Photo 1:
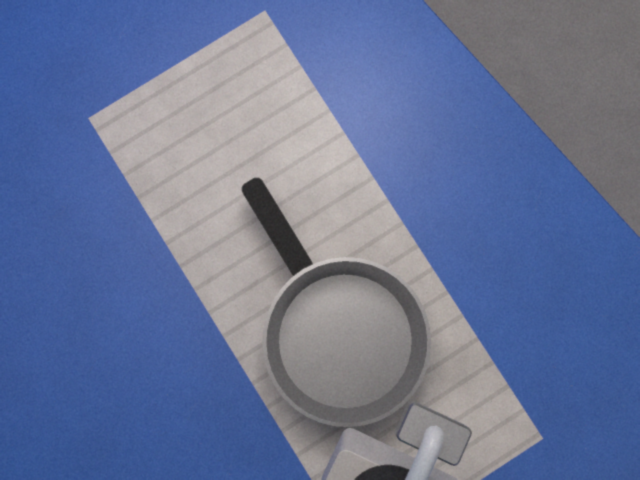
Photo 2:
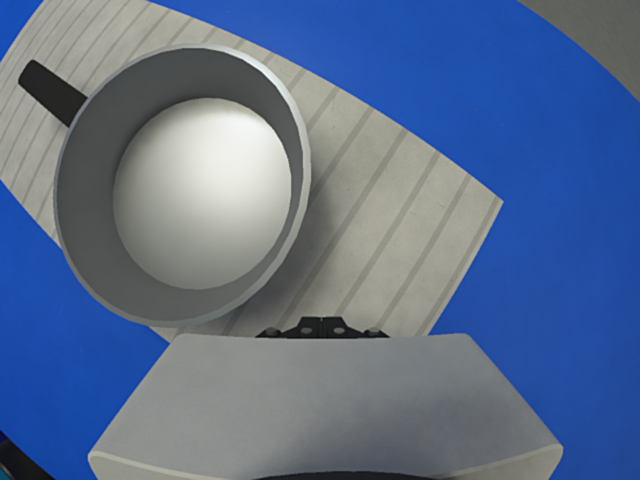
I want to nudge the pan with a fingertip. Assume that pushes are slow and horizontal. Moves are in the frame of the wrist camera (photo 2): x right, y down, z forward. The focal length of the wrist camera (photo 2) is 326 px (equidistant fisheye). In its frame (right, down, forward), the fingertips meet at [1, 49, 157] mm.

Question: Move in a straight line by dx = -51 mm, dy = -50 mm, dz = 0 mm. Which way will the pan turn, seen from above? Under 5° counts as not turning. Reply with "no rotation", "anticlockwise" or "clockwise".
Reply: no rotation
